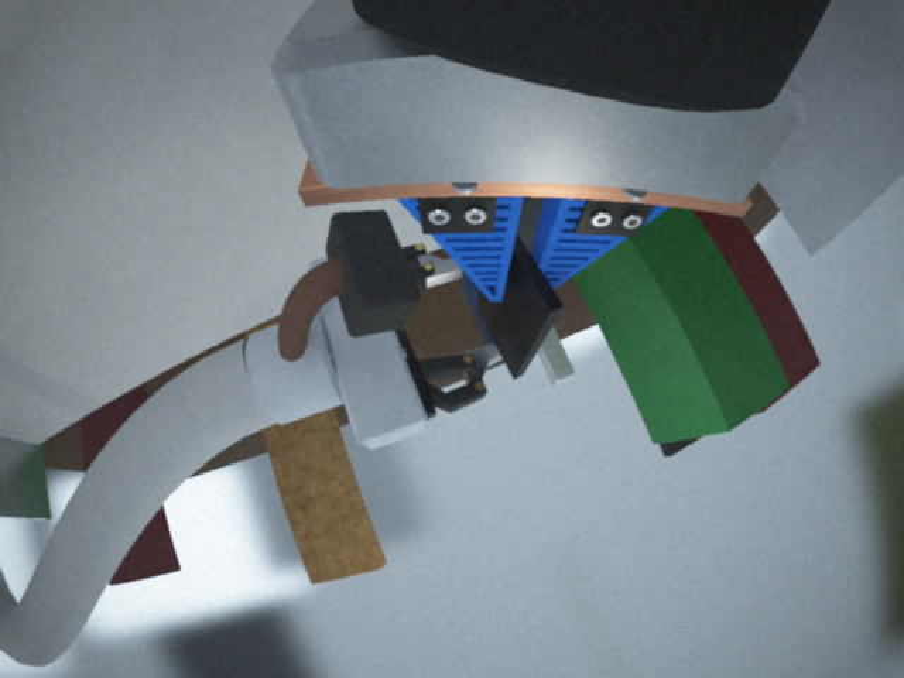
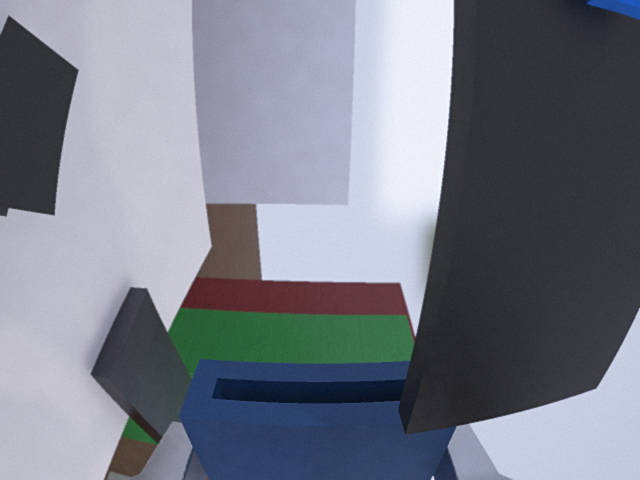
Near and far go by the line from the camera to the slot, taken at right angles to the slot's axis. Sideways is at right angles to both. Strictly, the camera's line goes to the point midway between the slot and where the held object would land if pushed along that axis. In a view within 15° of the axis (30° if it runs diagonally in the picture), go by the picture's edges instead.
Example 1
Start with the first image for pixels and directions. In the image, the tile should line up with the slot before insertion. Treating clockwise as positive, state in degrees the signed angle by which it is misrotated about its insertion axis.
-4°

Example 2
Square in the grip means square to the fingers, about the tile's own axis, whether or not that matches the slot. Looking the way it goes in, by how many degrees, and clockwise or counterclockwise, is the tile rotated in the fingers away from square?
It's rotated 25° counterclockwise away from square.

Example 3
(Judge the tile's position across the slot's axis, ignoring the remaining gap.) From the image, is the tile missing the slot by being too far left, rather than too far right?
No

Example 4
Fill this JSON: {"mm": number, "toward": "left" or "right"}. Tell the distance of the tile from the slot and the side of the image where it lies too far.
{"mm": 8.5, "toward": "right"}

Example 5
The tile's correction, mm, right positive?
-8.5 mm

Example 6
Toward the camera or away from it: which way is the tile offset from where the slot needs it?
Toward

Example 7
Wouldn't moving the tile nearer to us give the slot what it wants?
No

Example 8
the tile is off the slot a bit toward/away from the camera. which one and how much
toward, 31.7 mm
